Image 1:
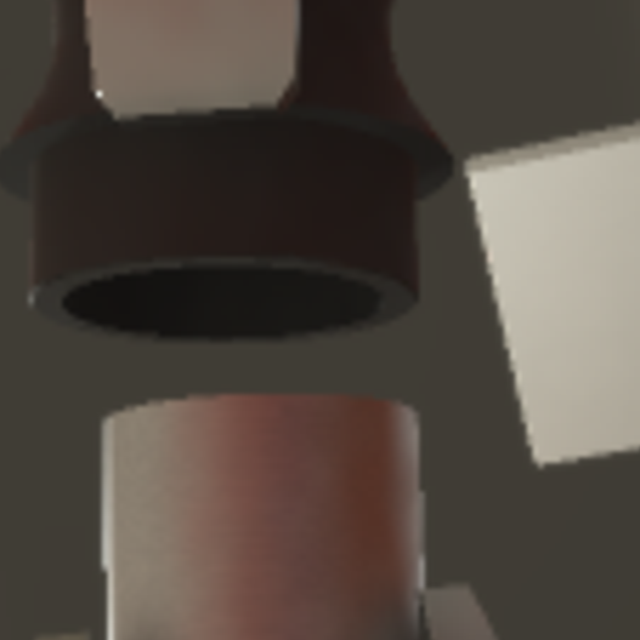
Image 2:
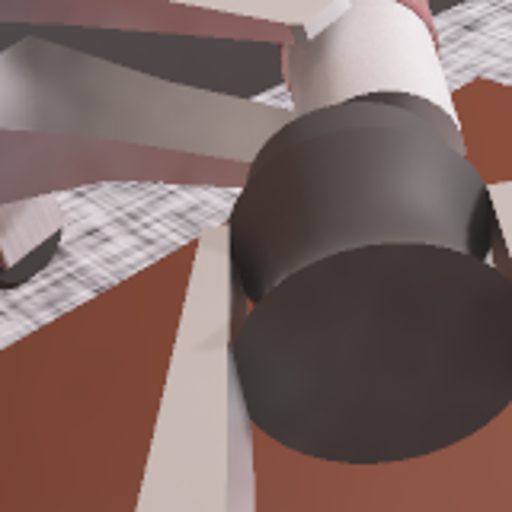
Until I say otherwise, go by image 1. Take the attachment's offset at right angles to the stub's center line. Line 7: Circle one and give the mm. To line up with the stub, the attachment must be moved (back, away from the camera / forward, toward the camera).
Back, away from the camera, 5.0 mm
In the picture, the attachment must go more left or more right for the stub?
More right
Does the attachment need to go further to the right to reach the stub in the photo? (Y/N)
Y
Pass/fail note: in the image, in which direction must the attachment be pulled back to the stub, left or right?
Right
